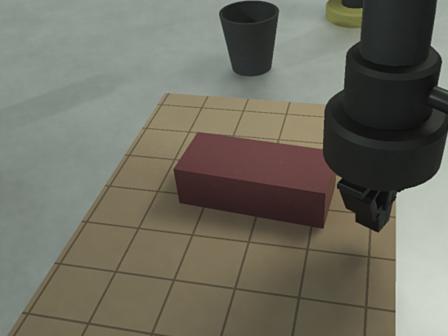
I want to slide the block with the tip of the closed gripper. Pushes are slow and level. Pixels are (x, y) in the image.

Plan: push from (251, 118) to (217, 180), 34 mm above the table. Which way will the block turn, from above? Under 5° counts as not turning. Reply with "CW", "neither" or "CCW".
CCW
